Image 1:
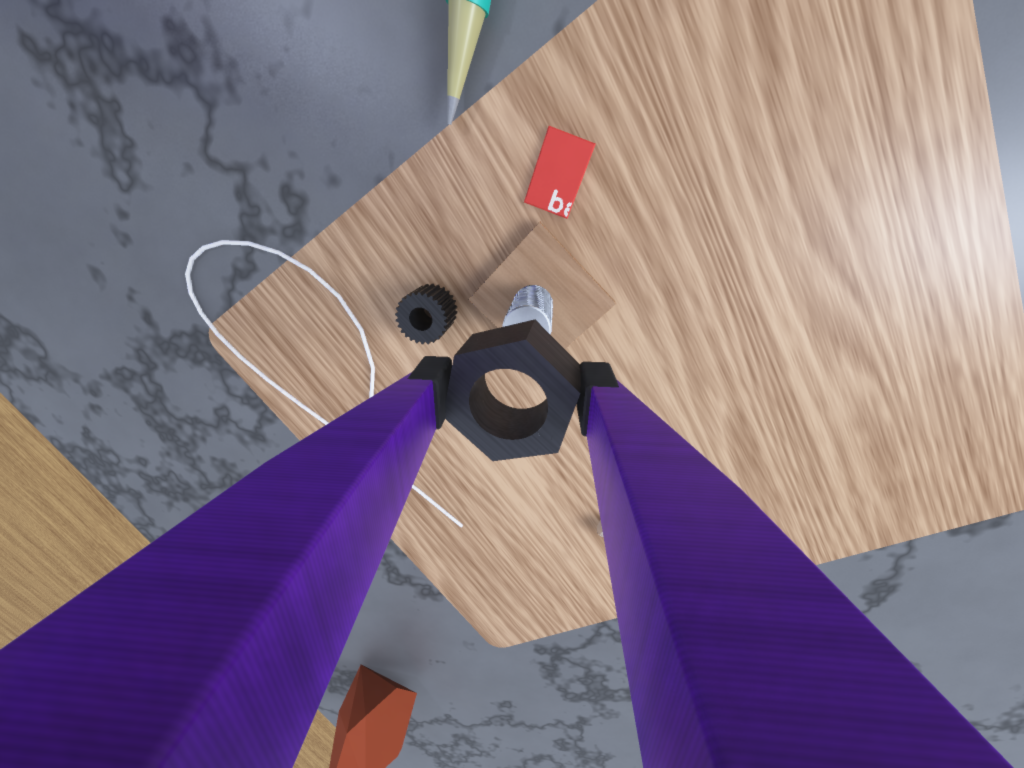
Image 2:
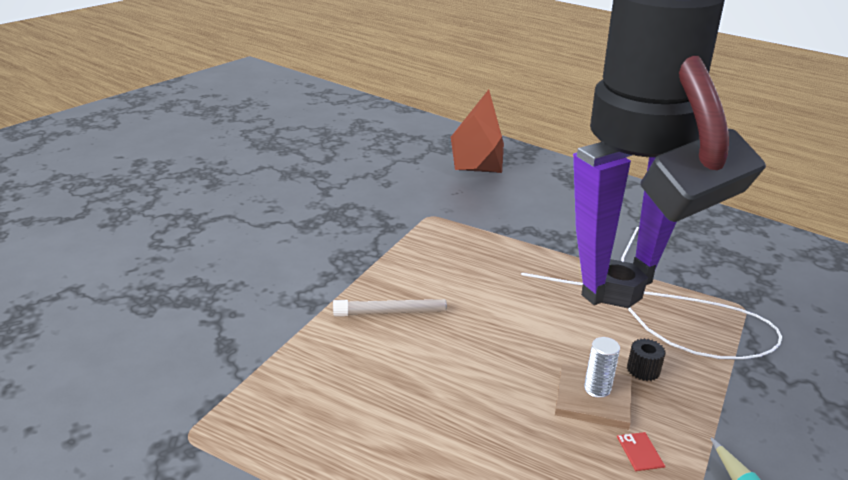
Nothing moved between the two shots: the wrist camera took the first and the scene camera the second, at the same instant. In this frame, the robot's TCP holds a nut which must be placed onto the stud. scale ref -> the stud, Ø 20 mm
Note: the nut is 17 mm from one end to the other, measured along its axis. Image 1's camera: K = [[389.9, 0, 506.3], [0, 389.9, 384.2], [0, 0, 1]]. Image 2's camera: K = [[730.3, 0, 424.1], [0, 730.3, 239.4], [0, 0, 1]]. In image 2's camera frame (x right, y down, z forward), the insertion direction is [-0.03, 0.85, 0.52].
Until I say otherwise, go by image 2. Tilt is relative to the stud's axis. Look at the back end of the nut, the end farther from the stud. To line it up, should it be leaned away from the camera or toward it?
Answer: Toward it
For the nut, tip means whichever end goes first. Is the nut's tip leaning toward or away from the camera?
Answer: It's leaning toward the camera.
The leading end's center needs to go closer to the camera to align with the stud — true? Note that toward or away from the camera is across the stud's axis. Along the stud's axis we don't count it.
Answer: no
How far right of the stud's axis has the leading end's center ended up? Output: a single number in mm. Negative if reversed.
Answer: -1.4
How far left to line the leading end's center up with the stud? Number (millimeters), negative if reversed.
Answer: -1.4
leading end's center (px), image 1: [518, 377]
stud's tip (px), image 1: [526, 329]
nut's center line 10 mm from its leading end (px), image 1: [512, 393]
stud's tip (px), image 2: [606, 345]
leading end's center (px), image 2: [614, 293]
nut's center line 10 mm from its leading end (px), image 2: [617, 281]
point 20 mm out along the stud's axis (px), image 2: [611, 322]
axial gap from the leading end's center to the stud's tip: 45.3 mm
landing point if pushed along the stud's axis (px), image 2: [604, 345]
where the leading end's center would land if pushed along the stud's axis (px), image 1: [530, 331]
